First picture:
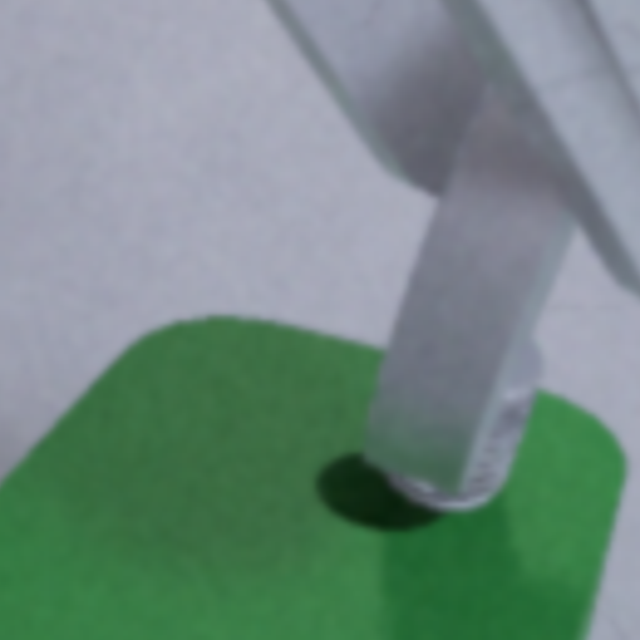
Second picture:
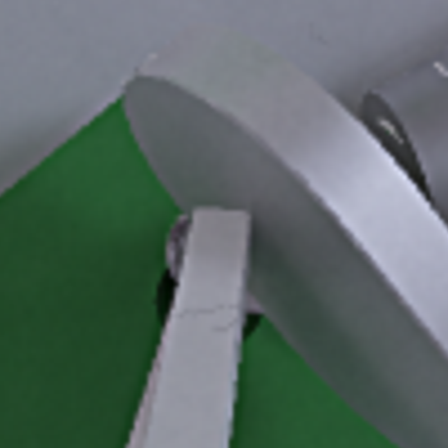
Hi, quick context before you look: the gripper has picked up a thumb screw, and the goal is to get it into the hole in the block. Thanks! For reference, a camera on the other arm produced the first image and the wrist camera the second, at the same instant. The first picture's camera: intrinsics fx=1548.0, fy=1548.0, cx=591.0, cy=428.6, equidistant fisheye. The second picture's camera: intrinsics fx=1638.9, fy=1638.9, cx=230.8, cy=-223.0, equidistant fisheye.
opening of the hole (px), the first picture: (383, 489)
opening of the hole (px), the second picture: (210, 300)
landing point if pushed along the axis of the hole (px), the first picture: (438, 476)
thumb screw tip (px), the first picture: (440, 463)
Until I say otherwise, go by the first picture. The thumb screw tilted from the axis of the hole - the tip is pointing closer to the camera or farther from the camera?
farther
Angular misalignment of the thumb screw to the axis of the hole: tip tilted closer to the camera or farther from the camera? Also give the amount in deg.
farther, 12°
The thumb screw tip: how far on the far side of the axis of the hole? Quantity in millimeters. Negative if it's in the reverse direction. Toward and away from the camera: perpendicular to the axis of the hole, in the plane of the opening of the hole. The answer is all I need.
2.8
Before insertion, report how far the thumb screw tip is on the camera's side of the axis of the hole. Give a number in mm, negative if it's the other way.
-2.8
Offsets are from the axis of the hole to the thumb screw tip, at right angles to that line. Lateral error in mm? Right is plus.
3.9 mm
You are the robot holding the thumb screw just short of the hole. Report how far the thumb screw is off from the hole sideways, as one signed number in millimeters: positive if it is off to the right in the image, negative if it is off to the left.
+3.9 mm
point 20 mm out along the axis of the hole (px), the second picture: (242, 312)
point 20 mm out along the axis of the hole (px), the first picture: (418, 245)
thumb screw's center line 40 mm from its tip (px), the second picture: (420, 279)
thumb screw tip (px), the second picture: (214, 250)
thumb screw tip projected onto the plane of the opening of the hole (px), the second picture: (212, 250)
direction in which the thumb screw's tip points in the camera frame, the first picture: [-0.29, 0.69, 0.67]
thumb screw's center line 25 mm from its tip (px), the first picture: (529, 201)
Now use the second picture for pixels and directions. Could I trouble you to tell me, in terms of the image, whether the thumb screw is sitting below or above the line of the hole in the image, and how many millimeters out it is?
Above, 4.7 mm
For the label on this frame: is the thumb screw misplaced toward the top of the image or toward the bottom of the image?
Top
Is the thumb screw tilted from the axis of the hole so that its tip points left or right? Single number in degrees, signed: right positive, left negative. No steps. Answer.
-14
